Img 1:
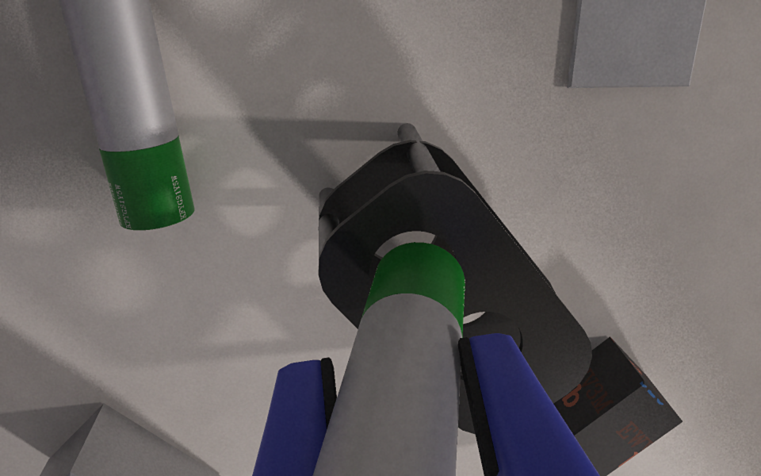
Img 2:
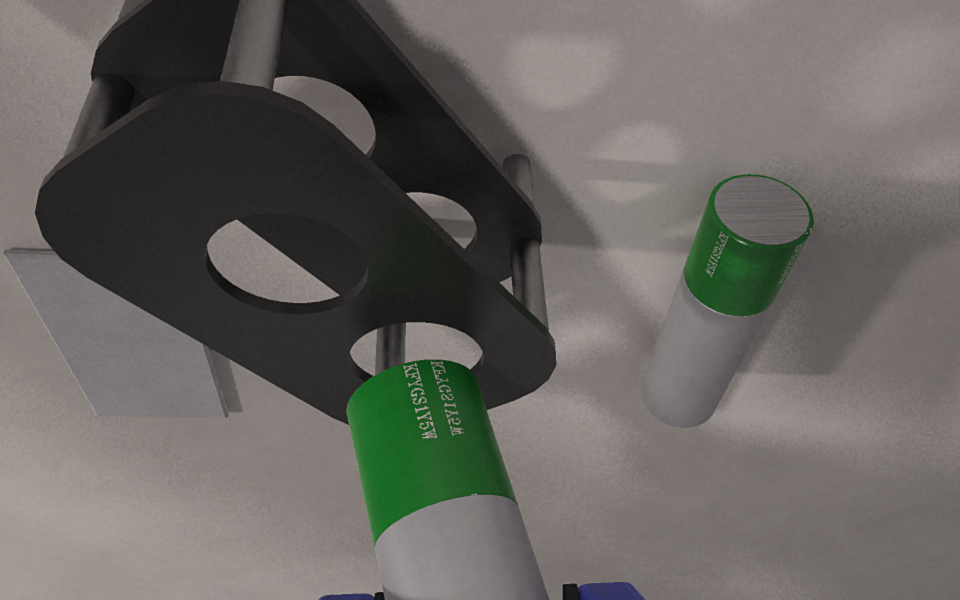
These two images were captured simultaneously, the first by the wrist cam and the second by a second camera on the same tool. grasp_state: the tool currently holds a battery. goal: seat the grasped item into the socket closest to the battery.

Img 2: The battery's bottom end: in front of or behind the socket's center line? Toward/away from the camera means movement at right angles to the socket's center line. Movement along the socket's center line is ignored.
behind
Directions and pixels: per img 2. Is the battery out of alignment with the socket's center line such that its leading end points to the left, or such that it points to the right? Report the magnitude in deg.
left, 13 deg
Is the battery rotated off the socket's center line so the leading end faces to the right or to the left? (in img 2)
left
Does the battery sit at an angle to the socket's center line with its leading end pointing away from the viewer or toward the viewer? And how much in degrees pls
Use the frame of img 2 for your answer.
away, 2 deg
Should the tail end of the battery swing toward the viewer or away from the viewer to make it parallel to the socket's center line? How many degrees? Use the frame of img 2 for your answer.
away, 2 deg
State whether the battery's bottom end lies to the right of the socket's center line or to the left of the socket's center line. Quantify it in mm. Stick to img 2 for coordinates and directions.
left, 0.5 mm
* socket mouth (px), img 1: (413, 272)
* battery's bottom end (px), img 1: (419, 281)
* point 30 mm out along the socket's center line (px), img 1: (437, 352)
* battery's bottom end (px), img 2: (412, 397)
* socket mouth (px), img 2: (416, 360)
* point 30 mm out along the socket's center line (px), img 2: (414, 575)
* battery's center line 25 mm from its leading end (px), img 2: (459, 571)
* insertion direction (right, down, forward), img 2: [-0.04, -0.80, 0.60]
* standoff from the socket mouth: 5.5 mm
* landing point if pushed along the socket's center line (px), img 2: (412, 363)
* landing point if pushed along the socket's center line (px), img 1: (416, 269)
